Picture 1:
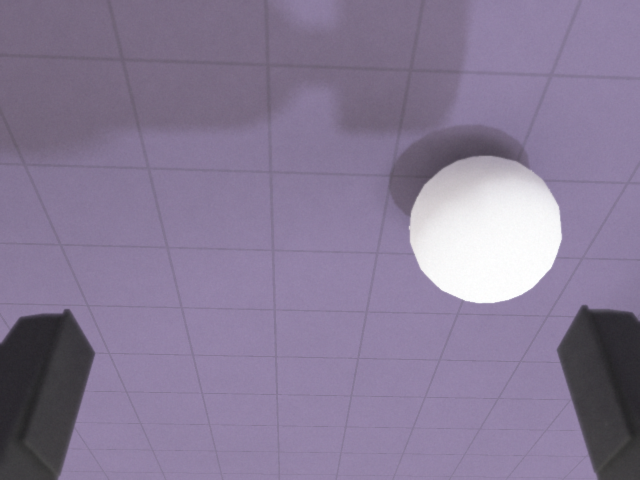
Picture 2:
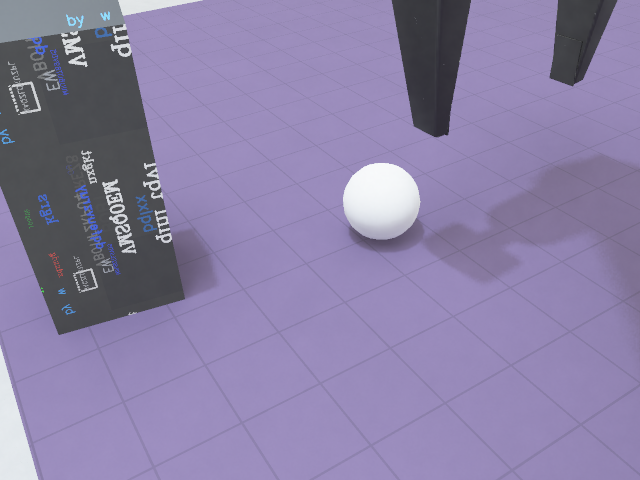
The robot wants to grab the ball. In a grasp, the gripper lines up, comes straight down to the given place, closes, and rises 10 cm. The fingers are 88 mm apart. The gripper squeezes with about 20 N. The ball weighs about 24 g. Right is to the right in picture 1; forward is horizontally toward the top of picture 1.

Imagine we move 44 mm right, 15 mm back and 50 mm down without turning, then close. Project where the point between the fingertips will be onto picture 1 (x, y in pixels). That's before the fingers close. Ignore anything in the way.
(492, 196)

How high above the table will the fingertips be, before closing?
28 mm

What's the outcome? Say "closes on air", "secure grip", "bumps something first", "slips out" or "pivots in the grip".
slips out

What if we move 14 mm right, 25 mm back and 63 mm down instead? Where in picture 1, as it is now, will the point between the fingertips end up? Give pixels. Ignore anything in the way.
(372, 187)
